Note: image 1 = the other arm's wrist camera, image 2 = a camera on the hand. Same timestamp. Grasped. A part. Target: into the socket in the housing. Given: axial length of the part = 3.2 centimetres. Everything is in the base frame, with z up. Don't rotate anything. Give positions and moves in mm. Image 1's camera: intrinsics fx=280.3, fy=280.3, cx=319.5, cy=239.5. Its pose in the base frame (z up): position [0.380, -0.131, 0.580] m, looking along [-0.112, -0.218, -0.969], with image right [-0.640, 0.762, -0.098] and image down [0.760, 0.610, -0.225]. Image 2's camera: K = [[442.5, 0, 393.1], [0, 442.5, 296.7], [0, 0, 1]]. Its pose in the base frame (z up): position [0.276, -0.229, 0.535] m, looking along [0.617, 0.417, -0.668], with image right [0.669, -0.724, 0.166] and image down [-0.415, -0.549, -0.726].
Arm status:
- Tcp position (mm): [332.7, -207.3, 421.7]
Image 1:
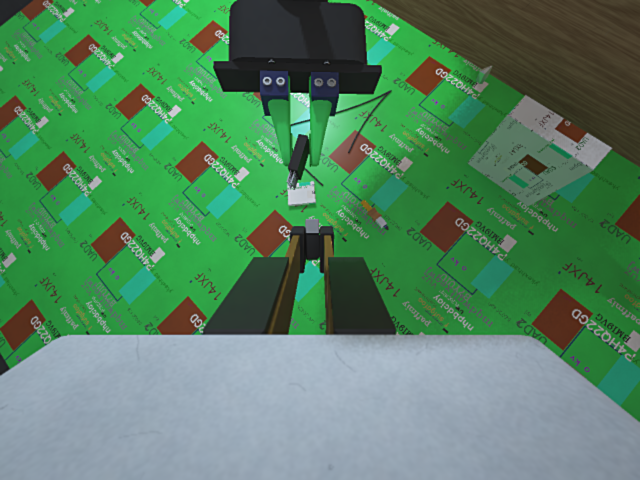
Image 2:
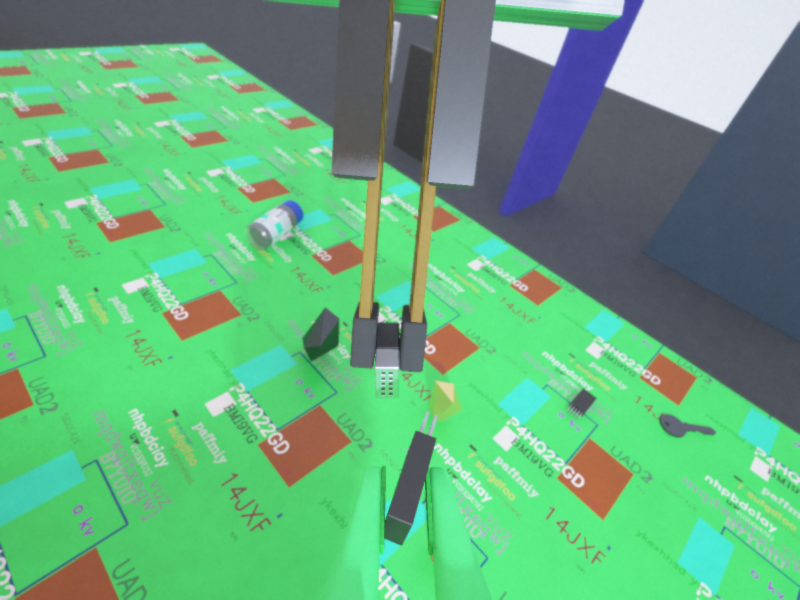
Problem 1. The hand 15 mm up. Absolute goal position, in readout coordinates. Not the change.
[332.7, -207.3, 436.7]
